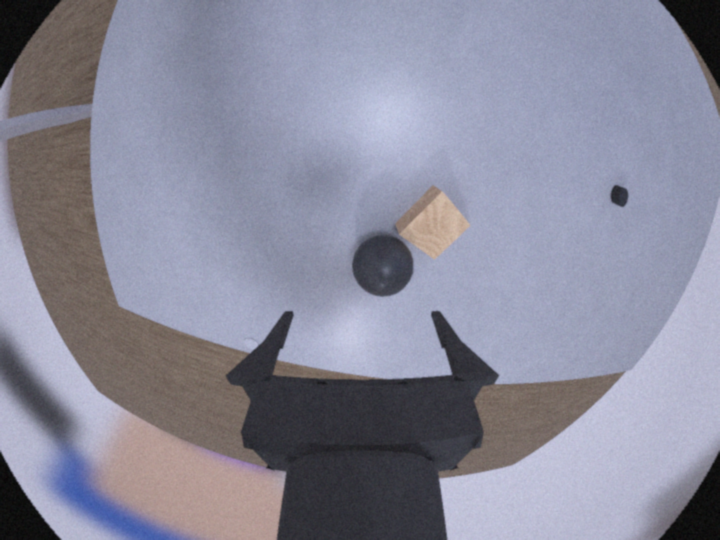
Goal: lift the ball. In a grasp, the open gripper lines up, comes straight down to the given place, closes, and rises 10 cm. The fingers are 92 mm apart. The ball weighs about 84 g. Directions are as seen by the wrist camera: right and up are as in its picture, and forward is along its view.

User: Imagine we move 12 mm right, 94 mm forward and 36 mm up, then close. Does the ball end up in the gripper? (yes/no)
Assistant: yes

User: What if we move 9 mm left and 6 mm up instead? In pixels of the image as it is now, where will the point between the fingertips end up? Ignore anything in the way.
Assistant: [348, 305]

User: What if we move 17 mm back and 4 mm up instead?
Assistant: [362, 311]

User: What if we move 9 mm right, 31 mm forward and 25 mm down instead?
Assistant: [372, 338]

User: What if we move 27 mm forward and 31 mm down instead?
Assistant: [361, 346]

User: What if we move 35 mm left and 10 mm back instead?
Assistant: [305, 315]

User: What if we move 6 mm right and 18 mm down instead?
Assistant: [371, 340]

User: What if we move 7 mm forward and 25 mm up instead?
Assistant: [362, 275]

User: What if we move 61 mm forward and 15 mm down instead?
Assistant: [361, 318]
